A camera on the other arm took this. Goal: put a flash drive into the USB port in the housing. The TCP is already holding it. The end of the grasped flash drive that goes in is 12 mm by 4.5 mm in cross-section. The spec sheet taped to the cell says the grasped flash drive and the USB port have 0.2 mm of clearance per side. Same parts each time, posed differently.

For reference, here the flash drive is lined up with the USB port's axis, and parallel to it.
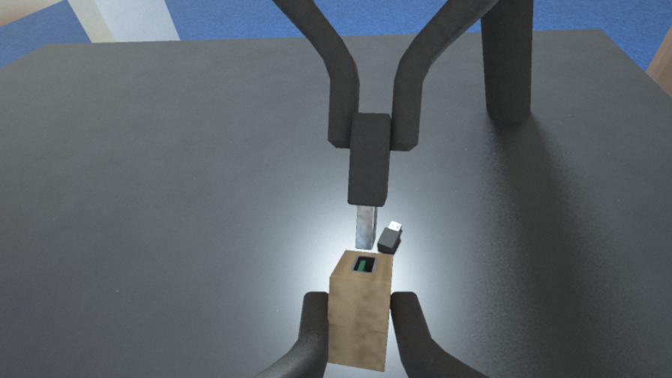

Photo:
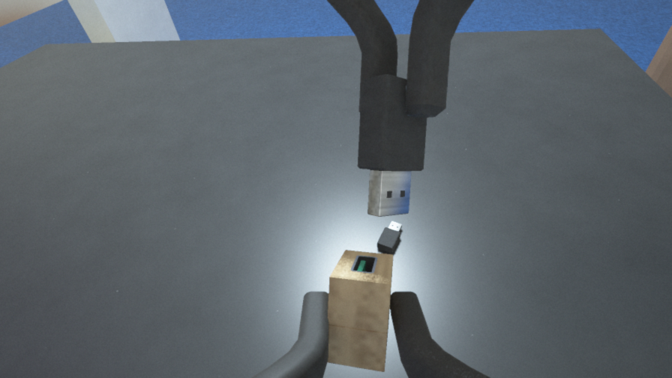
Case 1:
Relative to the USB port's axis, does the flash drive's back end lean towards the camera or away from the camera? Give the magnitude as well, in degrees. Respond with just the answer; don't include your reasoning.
2 degrees away
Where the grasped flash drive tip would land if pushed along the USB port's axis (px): (385, 266)
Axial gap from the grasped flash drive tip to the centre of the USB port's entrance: 14.8 mm

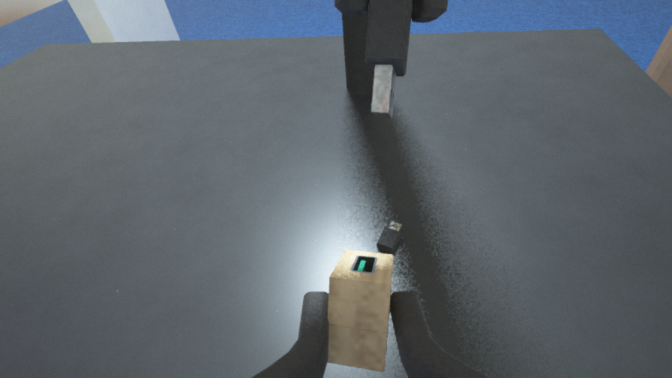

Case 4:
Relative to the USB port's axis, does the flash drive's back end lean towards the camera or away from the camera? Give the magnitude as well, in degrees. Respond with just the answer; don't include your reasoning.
1 degree away
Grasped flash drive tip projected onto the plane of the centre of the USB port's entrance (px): (372, 262)
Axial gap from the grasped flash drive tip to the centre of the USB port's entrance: 41.1 mm

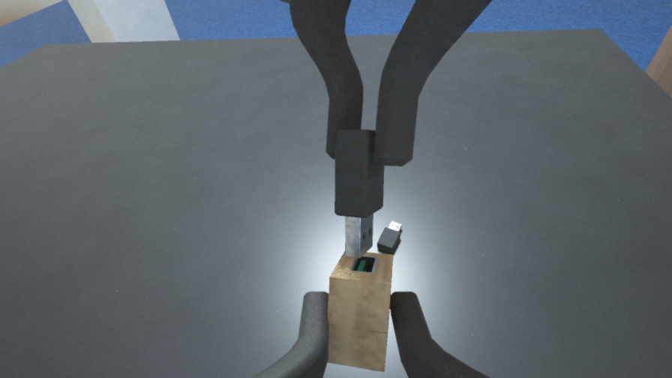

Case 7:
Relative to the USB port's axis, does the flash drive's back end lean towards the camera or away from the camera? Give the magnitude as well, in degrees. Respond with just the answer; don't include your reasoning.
0 degrees
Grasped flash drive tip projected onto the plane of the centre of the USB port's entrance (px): (359, 258)
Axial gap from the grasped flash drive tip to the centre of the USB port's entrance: 2.1 mm

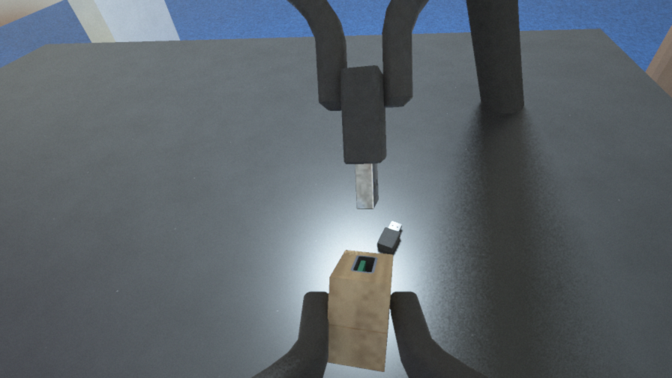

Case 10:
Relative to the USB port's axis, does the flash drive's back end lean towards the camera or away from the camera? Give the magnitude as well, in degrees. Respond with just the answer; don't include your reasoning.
2 degrees towards
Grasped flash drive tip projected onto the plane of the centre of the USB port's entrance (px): (364, 263)
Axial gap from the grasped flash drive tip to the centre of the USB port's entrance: 16.9 mm
